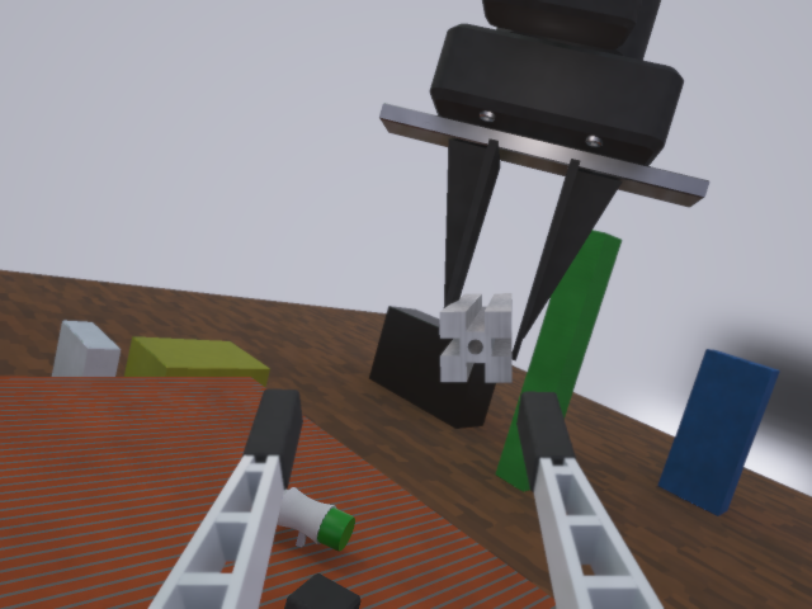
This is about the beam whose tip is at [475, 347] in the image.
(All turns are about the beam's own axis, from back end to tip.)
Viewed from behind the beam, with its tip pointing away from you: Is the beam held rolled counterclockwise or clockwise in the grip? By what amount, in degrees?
Clockwise, 17°
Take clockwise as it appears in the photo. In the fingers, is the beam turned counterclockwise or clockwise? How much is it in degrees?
Counterclockwise, 17°
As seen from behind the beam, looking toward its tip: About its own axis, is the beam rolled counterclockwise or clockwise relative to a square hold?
Clockwise
